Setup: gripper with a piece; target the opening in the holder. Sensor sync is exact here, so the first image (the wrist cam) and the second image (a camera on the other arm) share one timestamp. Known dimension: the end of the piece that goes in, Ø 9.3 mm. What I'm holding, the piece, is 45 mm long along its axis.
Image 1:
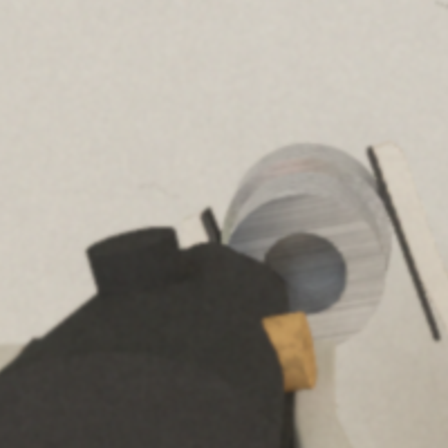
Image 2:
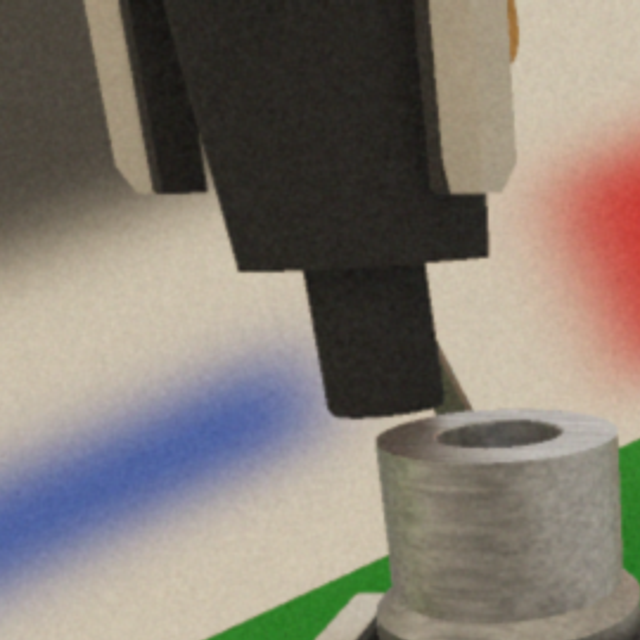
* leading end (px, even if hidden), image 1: [212, 280]
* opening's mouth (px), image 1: [303, 275]
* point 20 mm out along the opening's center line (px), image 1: [297, 336]
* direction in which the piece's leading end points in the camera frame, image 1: [0.06, -0.35, 0.93]
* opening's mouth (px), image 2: [499, 433]
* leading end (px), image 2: [387, 408]
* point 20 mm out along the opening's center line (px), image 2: [478, 162]
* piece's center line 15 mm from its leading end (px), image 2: [356, 215]
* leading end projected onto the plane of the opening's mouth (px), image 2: [389, 423]
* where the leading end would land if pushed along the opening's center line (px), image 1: [213, 276]
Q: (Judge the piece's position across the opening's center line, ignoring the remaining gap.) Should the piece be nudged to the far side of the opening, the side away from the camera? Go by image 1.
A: No
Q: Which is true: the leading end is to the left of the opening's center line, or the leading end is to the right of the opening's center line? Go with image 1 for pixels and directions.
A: left
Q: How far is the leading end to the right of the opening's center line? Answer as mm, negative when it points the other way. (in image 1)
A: -10
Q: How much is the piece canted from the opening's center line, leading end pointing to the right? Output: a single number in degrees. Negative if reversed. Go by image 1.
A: 3.2
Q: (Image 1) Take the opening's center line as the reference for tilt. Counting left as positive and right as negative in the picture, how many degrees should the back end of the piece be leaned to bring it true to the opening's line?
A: -3.2°
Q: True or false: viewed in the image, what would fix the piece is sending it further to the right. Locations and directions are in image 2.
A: True
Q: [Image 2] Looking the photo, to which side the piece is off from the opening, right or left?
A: Left
